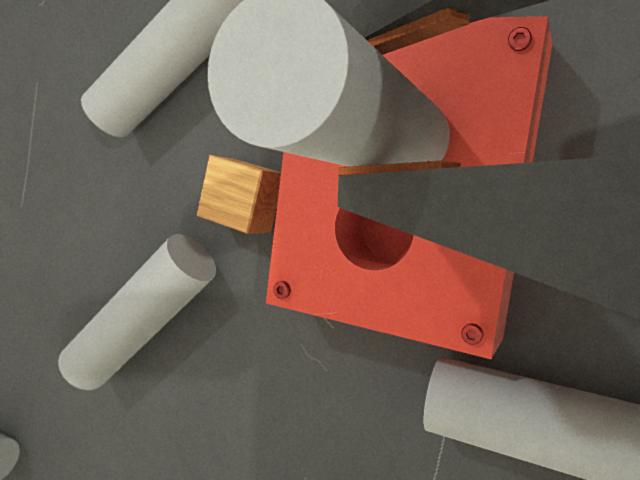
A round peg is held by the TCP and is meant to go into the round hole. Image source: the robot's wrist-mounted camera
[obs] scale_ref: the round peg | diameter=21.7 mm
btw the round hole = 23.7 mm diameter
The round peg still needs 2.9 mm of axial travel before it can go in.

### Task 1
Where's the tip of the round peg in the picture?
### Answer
[408, 137]
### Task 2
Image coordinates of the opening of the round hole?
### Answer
[373, 228]
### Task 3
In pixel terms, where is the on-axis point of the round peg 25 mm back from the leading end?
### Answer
[380, 123]
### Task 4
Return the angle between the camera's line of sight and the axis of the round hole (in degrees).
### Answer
20
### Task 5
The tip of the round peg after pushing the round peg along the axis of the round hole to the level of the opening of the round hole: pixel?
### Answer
[411, 139]
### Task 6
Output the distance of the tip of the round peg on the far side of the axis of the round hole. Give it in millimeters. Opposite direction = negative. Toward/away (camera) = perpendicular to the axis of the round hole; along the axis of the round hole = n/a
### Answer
-7
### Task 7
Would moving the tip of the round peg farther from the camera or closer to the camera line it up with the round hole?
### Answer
farther
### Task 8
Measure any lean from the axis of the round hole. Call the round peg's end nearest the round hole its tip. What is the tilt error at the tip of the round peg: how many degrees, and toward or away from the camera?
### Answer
2° away from the camera
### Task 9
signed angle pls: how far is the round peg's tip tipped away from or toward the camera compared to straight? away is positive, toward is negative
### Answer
+2°
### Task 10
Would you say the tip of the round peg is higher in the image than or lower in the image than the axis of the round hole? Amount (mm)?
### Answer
26 mm higher
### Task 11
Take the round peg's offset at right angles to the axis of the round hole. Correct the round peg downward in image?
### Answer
Yes
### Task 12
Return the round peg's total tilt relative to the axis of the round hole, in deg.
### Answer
2
